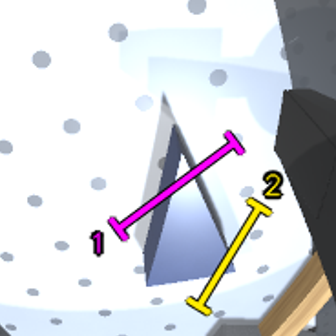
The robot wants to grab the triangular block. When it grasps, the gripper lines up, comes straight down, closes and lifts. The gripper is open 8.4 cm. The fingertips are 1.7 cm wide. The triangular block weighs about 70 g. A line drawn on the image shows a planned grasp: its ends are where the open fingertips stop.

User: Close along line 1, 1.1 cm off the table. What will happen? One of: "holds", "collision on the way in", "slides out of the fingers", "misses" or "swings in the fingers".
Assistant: holds
